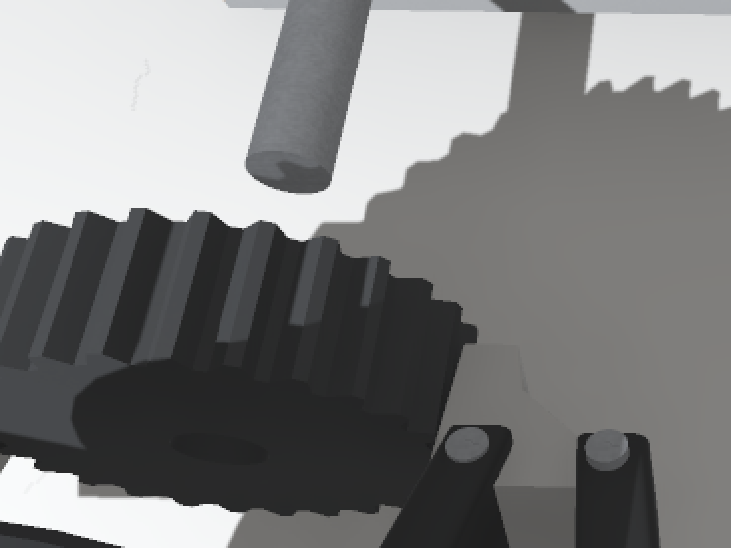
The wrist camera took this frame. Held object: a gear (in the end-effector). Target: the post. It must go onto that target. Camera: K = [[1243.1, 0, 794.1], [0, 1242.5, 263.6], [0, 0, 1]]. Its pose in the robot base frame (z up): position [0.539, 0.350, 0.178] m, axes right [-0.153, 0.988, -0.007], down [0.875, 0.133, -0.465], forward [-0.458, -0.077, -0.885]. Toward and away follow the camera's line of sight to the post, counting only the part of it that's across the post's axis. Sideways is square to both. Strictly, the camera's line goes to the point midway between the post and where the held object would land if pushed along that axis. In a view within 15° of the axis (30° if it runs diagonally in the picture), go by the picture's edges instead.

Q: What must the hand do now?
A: It's lined up and straight, so guide it straight on.
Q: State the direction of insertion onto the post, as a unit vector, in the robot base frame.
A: [-0.99, -0.13, 0.00]
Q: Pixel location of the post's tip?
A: [288, 172]
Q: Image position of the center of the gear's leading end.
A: [251, 321]
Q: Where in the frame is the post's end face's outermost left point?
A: [245, 162]
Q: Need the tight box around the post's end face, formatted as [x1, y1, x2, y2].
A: [245, 150, 330, 193]
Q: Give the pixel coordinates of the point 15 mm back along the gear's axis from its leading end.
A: [223, 435]
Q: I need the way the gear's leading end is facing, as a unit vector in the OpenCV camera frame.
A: [0.02, -0.89, 0.47]
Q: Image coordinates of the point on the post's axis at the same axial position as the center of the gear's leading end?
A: [251, 321]
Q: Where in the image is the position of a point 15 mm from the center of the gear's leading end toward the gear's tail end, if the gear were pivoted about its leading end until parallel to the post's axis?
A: [223, 435]
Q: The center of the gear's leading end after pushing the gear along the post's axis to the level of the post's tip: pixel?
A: [288, 172]
